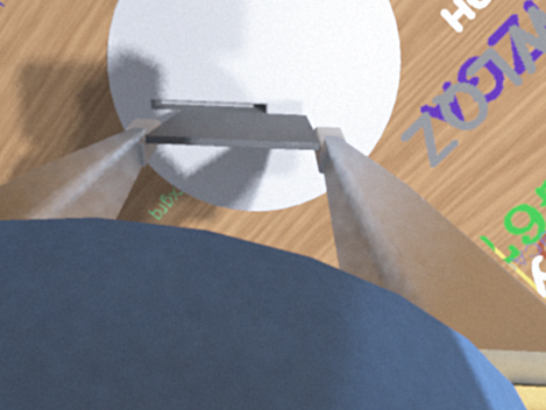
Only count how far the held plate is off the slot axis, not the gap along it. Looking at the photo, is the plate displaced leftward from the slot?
No
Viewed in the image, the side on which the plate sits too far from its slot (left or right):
Right
